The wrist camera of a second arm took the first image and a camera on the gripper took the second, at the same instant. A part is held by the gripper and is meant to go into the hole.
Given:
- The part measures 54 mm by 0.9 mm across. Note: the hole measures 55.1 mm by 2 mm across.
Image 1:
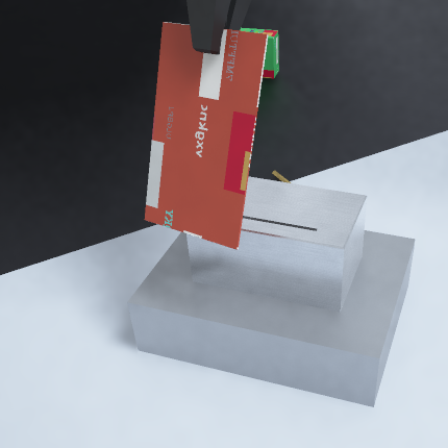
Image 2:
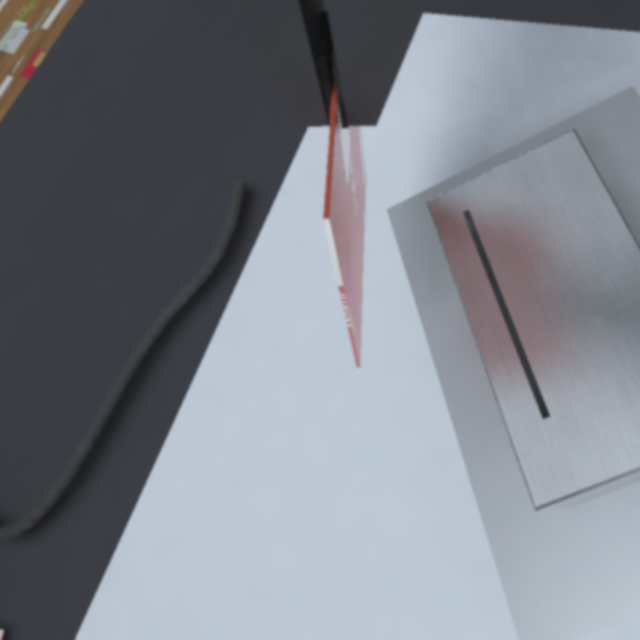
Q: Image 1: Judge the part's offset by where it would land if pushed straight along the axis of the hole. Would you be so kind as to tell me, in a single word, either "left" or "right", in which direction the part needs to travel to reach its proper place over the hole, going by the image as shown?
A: right
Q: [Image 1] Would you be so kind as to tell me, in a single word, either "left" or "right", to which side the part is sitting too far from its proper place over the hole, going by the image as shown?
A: left
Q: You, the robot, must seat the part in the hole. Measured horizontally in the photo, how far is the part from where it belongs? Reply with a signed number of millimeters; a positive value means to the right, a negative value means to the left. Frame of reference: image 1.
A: -33.6 mm
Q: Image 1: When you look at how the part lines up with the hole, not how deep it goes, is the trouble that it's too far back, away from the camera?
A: No
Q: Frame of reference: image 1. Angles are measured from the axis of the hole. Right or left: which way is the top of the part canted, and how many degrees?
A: Right, 12 degrees
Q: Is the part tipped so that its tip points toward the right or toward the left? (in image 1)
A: Its tip points toward the left.
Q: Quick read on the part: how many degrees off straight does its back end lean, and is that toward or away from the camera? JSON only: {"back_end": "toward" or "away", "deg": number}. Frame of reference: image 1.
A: {"back_end": "away", "deg": 22}
